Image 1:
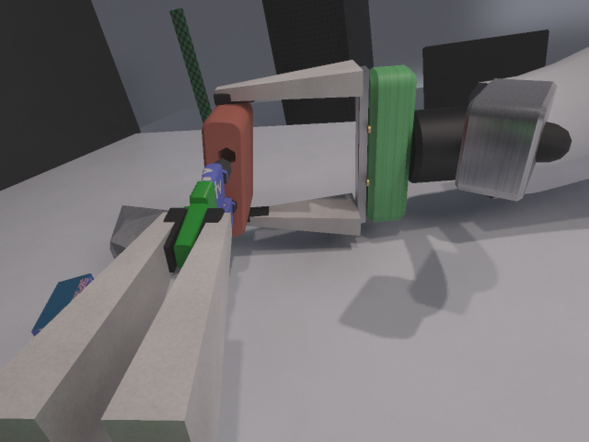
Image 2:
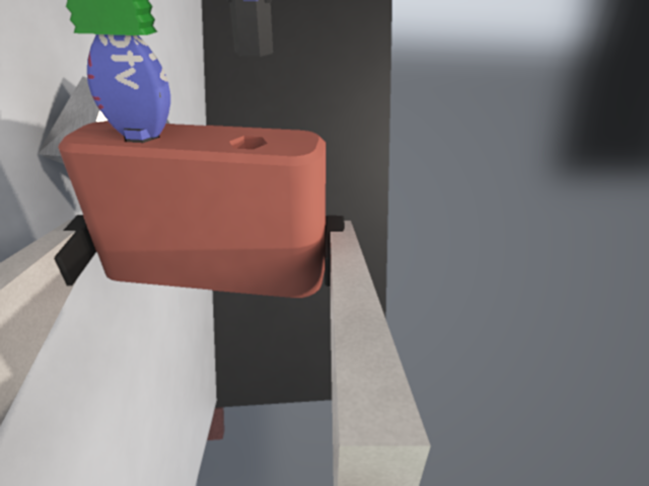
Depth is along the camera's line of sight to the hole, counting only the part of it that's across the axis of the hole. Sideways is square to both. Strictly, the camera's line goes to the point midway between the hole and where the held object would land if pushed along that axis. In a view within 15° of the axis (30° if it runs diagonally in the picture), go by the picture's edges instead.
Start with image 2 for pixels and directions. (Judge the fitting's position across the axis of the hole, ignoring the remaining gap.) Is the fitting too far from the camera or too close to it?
Too close to the camera, by 3 mm.
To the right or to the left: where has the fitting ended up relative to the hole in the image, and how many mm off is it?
To the right, 3 mm
